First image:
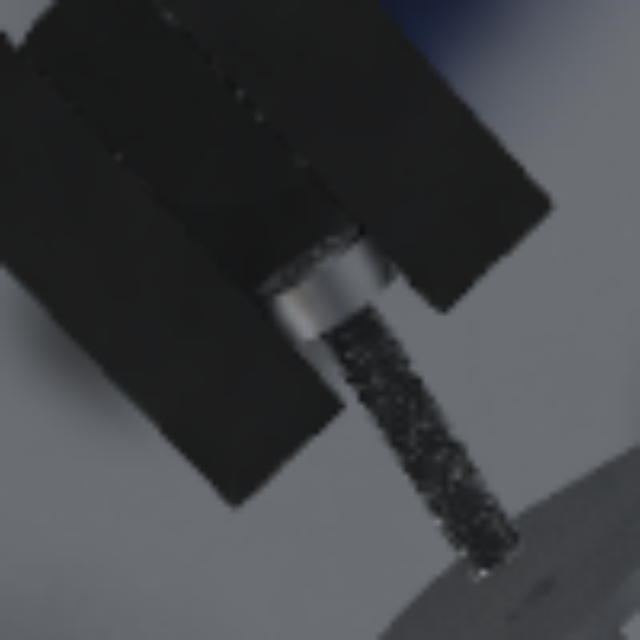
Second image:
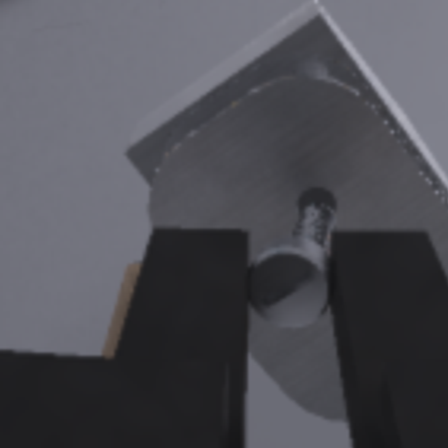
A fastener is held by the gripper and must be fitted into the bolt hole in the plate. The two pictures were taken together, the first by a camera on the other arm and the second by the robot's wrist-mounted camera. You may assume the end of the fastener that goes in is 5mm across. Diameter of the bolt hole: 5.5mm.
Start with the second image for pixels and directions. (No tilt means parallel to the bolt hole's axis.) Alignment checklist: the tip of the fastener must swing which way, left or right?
left
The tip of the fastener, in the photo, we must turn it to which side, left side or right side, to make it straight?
left
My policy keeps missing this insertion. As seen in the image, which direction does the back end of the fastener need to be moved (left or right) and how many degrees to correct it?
Right, 10 degrees
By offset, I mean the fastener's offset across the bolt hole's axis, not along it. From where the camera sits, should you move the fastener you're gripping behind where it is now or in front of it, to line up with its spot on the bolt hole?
In front
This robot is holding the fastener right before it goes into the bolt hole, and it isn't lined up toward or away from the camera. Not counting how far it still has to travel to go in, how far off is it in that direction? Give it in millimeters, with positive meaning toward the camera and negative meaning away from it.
-0.8 mm
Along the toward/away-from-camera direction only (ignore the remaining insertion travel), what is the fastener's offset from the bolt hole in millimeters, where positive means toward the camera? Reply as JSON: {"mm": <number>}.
{"mm": -0.8}
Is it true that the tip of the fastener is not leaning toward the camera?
Yes
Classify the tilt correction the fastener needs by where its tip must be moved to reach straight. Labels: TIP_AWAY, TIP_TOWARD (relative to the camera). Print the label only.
TIP_TOWARD
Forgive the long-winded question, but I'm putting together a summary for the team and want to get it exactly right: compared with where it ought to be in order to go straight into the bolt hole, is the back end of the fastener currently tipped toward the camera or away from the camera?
Toward
